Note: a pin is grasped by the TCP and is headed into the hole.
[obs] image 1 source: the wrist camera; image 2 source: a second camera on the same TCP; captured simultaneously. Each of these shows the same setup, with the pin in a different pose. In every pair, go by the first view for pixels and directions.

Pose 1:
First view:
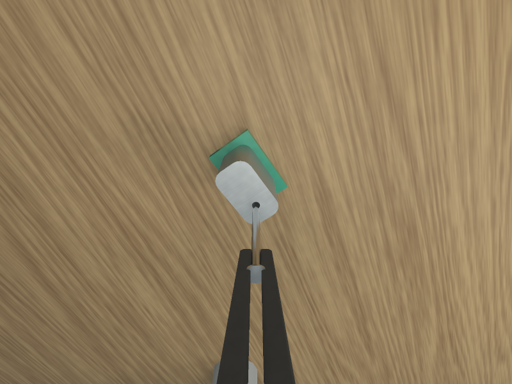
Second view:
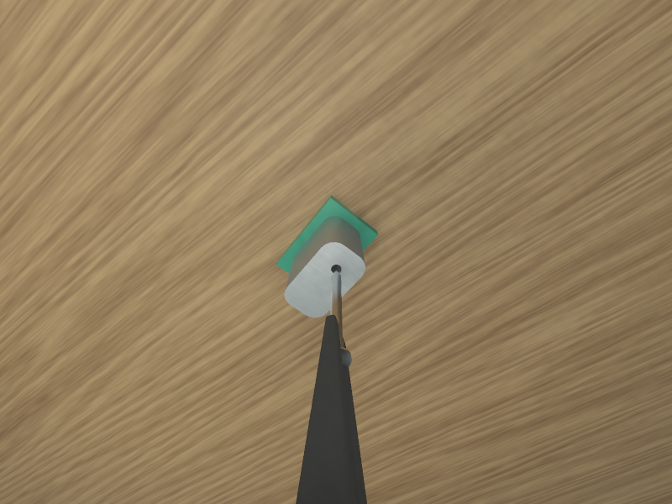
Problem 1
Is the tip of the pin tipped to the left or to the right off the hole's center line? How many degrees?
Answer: 0°

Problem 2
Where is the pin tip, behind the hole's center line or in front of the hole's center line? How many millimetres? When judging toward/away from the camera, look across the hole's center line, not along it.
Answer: 0.0 mm

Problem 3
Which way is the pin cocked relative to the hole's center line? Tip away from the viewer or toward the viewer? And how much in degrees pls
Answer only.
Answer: 0°
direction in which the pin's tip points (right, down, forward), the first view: [0.00, -0.42, 0.91]
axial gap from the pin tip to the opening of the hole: 1.4 mm

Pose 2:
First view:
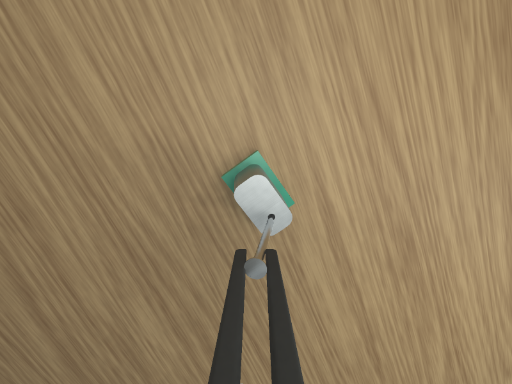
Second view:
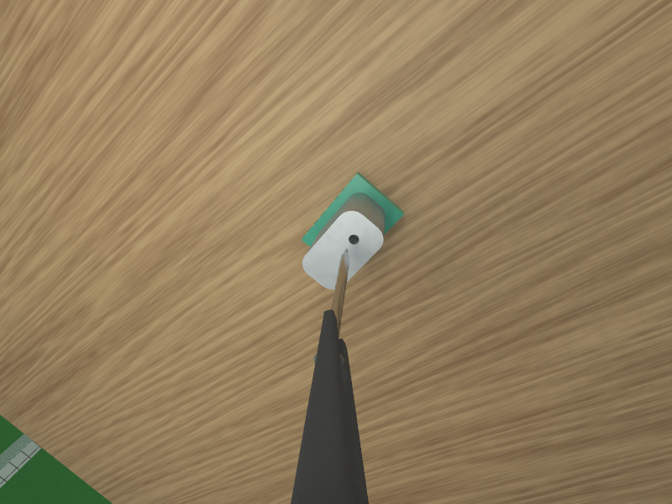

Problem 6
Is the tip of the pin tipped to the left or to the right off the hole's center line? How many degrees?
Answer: 13° right

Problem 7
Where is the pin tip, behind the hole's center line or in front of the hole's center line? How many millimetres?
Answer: 3.8 mm in front

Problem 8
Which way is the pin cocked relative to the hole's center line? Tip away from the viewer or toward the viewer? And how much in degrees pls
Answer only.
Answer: 6° away
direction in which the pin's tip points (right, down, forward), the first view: [0.17, -0.25, 0.95]
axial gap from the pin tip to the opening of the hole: 10.4 mm

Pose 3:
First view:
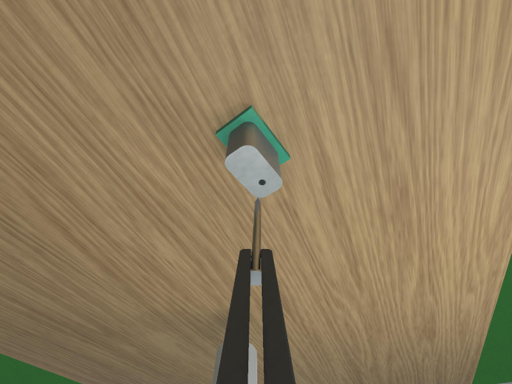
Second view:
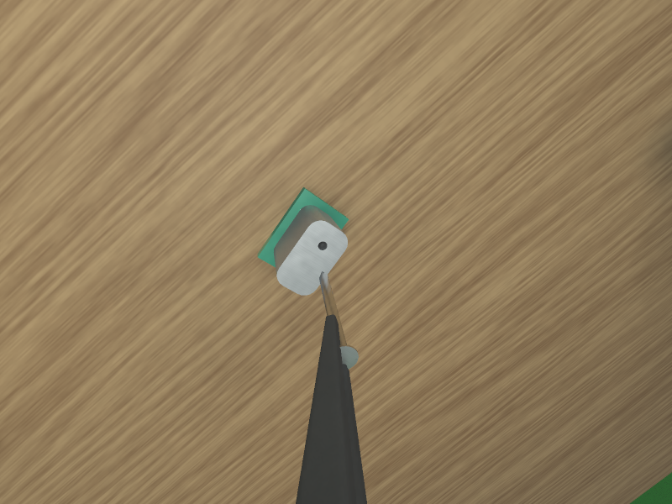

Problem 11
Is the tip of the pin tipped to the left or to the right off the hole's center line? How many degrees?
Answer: 2° right

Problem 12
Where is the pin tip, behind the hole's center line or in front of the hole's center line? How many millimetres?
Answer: 7.3 mm in front

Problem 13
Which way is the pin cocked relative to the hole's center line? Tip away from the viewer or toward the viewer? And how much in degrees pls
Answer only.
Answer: 5° away
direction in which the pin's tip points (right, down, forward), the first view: [0.03, -0.55, 0.83]
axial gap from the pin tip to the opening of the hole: 29.3 mm

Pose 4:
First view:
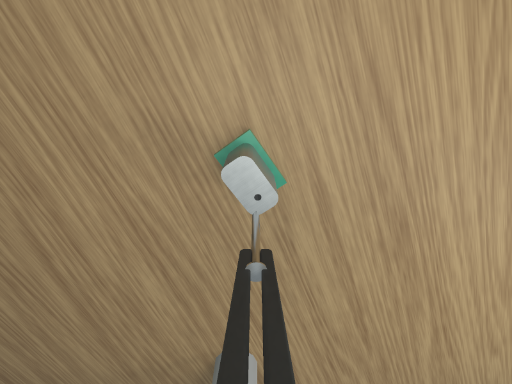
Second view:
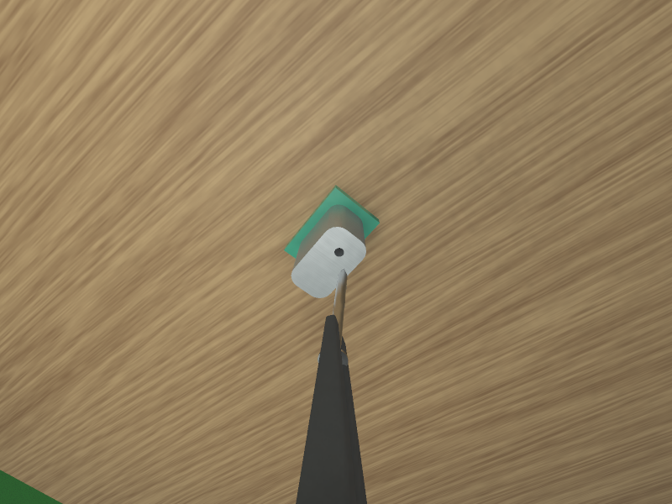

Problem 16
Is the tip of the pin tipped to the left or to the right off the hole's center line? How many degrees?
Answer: 0°

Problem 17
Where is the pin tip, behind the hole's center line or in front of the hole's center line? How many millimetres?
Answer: 2.5 mm behind

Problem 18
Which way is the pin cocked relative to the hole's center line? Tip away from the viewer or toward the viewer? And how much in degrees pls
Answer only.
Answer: 3° away
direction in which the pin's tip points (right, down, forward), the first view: [0.00, -0.35, 0.94]
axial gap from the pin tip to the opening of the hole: 21.0 mm

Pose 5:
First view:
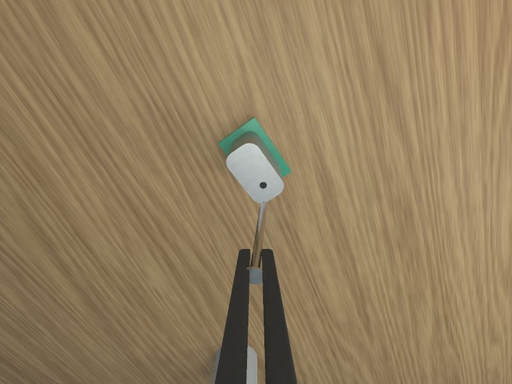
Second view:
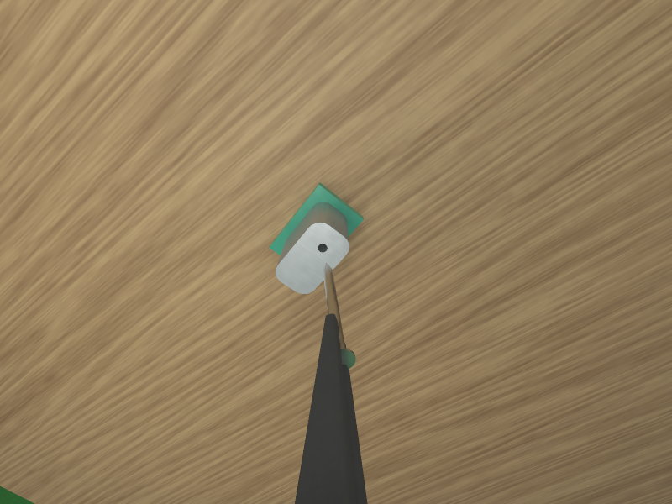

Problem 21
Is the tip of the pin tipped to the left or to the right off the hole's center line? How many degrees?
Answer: 6° right

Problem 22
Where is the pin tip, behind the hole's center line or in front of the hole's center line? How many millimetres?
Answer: 3.5 mm behind

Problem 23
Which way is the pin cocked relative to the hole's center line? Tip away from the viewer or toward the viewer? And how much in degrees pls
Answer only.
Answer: 4° toward
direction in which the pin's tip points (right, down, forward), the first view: [0.10, -0.49, 0.87]
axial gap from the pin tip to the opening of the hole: 24.5 mm
